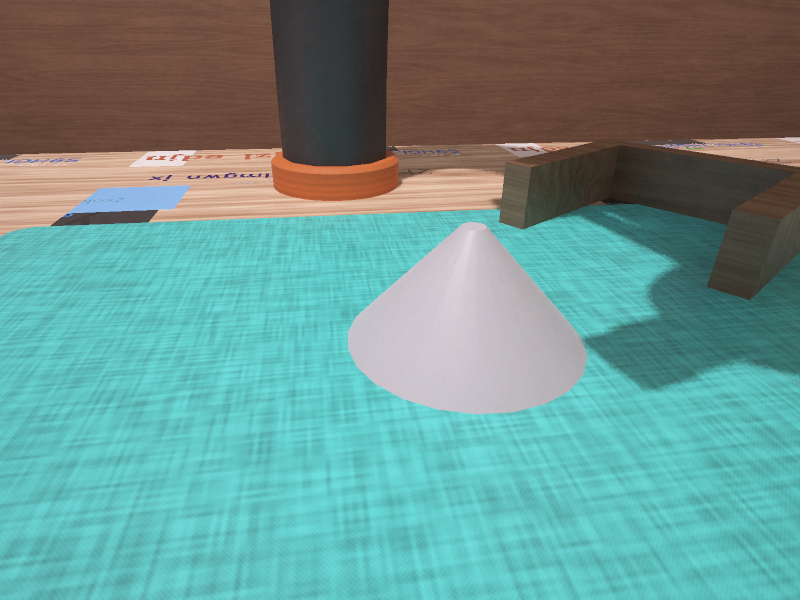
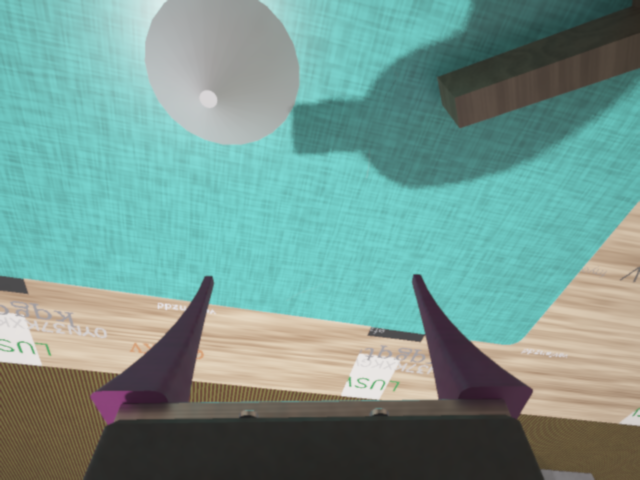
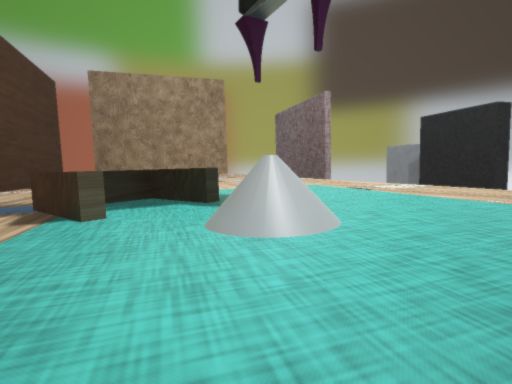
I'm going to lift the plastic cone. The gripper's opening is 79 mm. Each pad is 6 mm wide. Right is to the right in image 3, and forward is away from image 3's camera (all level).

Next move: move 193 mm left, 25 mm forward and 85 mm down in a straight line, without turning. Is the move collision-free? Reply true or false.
false
